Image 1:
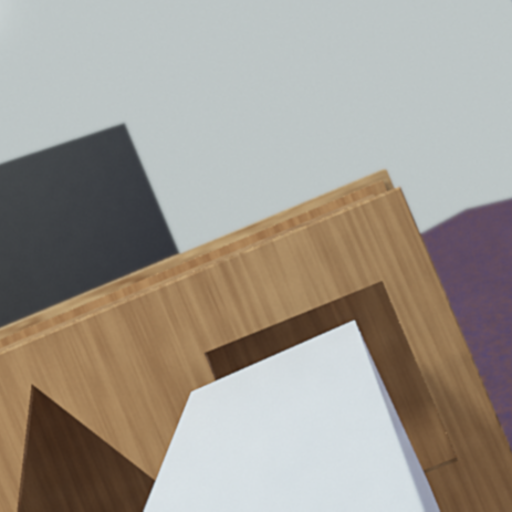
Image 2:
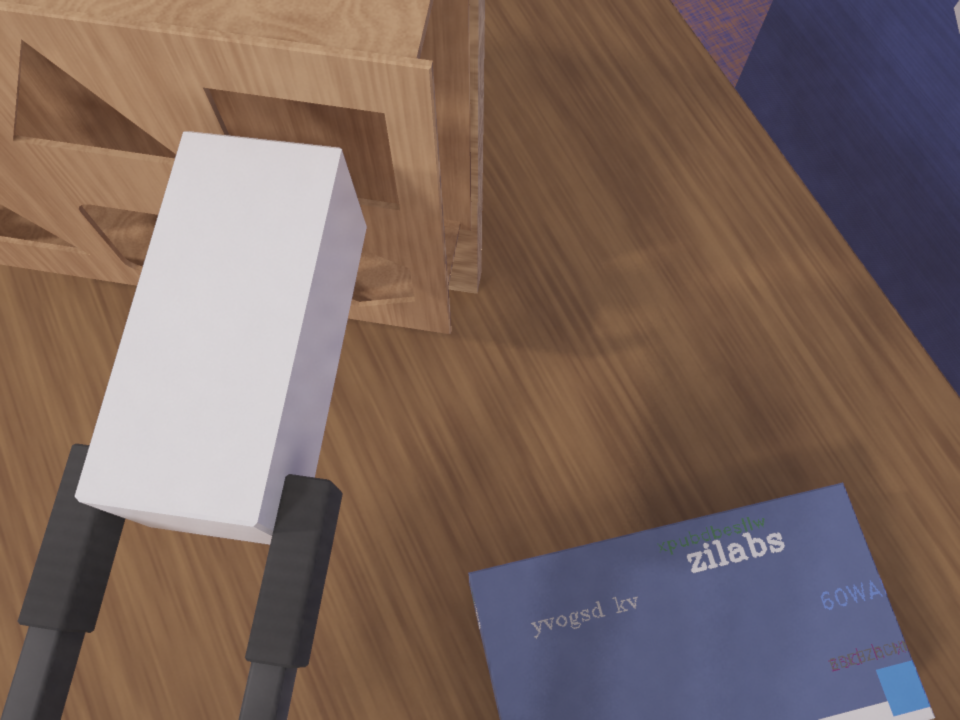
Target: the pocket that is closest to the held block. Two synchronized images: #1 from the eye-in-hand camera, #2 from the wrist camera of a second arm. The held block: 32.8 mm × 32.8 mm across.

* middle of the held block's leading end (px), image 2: (282, 180)
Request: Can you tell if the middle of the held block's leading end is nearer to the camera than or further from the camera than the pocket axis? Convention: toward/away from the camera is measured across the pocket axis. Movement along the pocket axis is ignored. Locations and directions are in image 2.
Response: further
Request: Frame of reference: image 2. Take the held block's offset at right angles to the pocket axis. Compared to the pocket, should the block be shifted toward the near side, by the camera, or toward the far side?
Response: Toward the near side, 3 mm.
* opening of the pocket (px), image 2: (310, 154)
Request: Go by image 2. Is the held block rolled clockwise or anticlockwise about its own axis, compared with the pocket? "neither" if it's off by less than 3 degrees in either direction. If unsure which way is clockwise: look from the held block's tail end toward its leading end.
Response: neither
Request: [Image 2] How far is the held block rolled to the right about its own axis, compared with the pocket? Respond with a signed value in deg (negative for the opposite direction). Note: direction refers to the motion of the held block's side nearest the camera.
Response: -1.5
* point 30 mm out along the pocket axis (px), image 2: (276, 274)
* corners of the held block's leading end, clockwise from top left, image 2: (189, 131), (339, 147), (363, 222), (235, 207)
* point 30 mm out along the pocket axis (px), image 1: (333, 470)
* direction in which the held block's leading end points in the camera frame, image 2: [0.14, -0.94, 0.32]
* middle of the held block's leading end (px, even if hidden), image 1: (309, 435)
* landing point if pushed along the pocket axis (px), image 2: (289, 155)
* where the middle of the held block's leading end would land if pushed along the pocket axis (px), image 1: (309, 423)
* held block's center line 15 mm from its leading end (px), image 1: (311, 470)
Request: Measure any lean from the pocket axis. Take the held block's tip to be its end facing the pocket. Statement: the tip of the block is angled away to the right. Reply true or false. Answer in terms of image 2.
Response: false
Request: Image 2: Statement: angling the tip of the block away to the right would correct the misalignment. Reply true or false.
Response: true
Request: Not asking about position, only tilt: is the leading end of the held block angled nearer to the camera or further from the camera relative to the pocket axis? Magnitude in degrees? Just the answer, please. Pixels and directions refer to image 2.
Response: 1.3 degrees nearer
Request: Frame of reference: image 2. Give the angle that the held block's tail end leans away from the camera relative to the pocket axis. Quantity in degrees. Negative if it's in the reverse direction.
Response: 1.3
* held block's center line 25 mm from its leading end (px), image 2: (257, 283)
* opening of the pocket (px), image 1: (329, 406)
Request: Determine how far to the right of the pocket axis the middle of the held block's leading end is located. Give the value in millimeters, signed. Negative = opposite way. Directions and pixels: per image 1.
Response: -4
